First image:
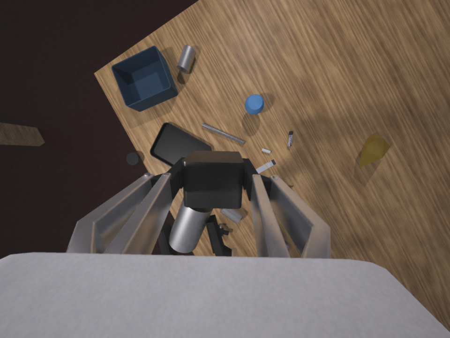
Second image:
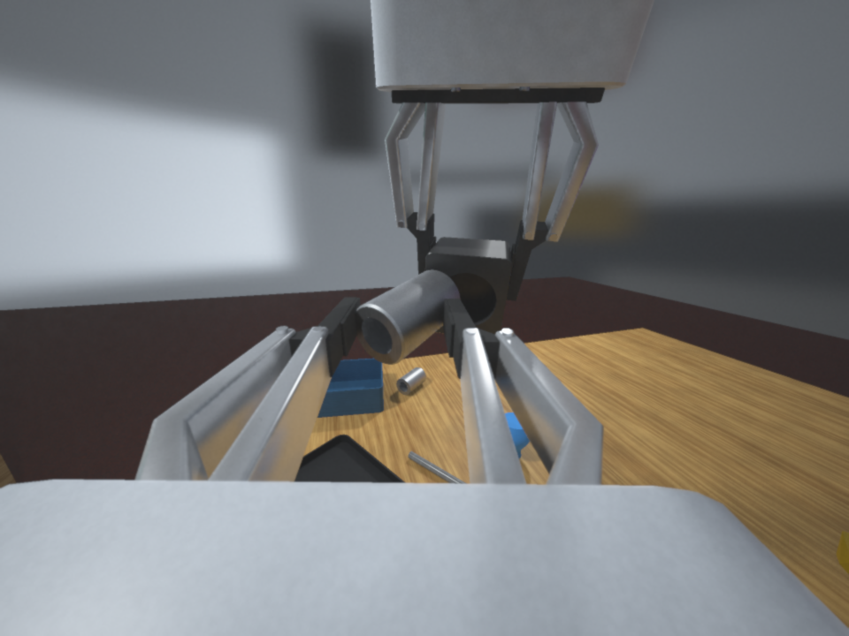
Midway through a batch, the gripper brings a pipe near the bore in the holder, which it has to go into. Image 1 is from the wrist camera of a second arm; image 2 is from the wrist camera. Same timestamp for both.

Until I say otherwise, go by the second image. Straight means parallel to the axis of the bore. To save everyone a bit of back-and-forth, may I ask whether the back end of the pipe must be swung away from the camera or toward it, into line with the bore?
Toward
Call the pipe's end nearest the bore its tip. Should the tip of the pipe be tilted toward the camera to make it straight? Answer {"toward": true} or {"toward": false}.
{"toward": false}
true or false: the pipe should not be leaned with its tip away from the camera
false
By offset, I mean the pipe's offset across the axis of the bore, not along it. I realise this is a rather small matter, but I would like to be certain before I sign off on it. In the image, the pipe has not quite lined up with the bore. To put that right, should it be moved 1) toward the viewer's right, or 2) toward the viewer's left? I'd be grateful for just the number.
1
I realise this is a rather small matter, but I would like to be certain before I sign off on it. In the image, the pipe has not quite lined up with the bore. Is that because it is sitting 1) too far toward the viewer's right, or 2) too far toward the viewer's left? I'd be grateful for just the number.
2
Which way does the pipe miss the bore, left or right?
left
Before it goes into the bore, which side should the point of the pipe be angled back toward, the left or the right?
It should be angled back toward the left.
